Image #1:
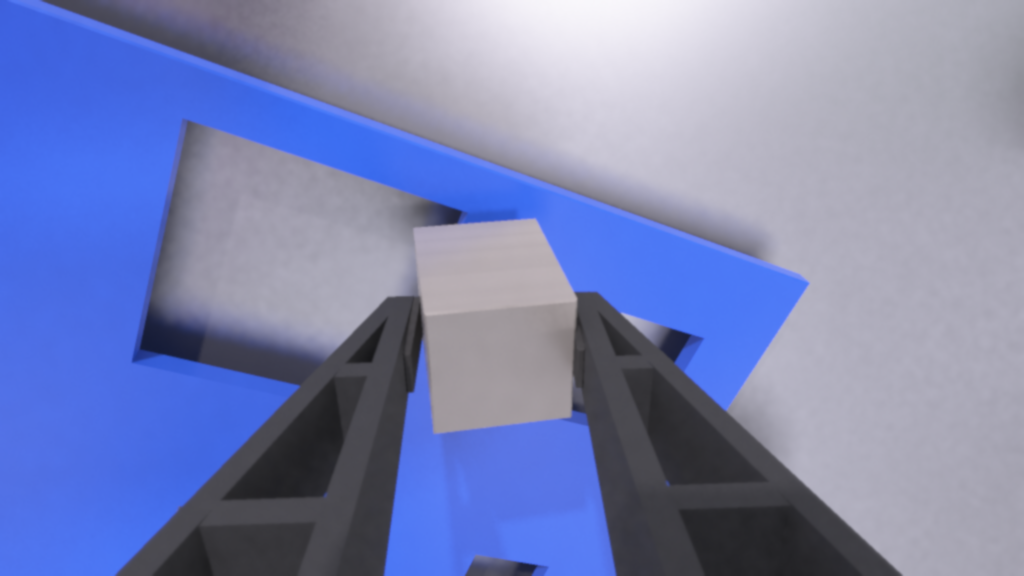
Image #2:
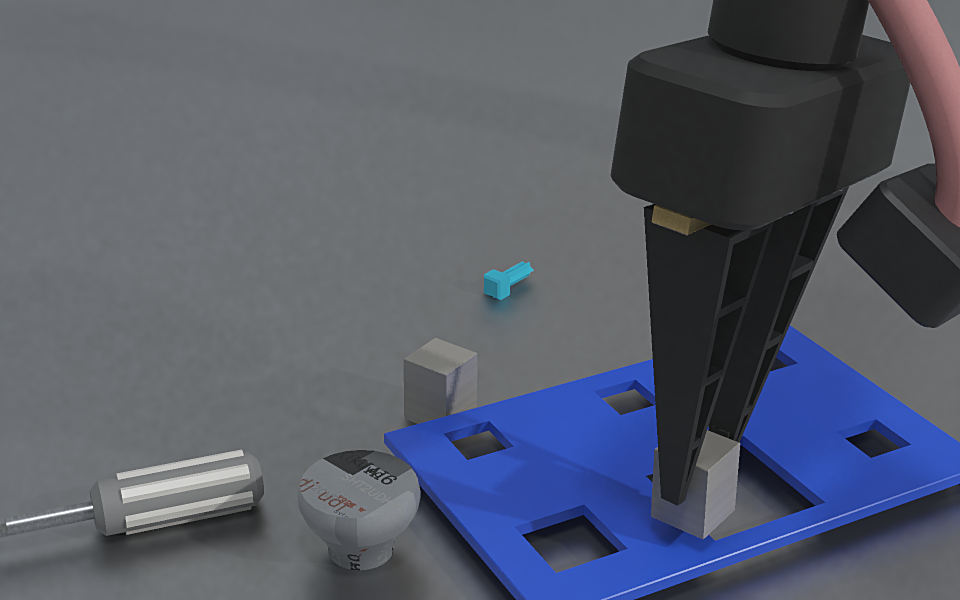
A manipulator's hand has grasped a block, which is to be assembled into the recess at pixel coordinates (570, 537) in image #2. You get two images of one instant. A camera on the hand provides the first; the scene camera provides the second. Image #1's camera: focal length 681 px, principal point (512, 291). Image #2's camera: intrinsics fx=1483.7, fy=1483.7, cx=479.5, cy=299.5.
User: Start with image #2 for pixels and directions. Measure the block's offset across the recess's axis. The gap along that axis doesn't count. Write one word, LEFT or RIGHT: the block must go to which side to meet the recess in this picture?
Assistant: LEFT
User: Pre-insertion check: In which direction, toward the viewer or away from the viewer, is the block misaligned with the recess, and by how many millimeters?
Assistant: Away from the viewer, 10.3 mm
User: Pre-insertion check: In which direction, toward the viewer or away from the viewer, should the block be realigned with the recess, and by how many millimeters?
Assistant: Toward the viewer, 10.3 mm
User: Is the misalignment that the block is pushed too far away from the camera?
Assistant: Yes
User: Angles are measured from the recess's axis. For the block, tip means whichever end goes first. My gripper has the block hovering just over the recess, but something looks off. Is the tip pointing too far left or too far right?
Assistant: Too far right.
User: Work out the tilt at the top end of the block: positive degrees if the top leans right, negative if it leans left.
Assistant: -2°
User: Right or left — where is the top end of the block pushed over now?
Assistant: It is pushed over to the left.
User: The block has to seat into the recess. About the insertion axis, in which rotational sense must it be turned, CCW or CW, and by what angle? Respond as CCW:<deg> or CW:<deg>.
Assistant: CW:23
